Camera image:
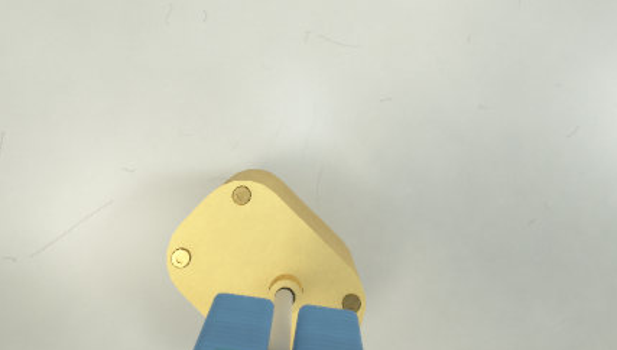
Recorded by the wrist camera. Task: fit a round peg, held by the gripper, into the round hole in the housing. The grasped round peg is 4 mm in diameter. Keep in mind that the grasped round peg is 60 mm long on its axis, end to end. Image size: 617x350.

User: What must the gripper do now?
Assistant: It's lined up and straight, so push it straight in.
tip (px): (283, 298)
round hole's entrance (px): (284, 297)
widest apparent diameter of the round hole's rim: 22 px
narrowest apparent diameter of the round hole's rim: 21 px
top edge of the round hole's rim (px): (285, 286)
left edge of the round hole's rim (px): (274, 298)
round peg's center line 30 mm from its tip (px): (279, 339)
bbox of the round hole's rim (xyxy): [274, 286, 295, 308]
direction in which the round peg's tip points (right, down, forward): [-0.10, 0.13, 0.99]
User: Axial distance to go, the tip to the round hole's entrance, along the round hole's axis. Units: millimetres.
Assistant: Can't tell exactly when looking along the axis: roughly 0 to 7 mm. A side view would help.
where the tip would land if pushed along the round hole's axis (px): (283, 298)
